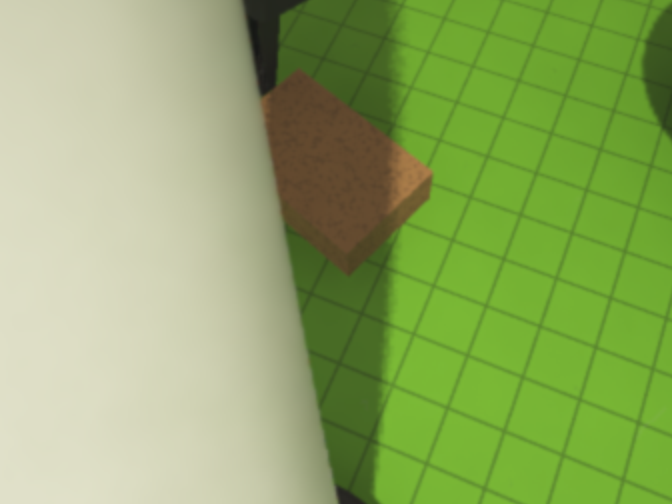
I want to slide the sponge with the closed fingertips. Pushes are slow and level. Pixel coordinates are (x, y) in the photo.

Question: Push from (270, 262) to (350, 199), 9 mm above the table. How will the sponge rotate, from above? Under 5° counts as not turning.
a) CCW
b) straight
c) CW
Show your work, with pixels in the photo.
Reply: In the photo, it goes mostly right.
The center of mass is at (322, 169). Projected to the push's height, it's at (323, 174).
The push's line passes below the center of mass.
Pushing right, below the center of mass, turns it counterclockwise.
Answer: a
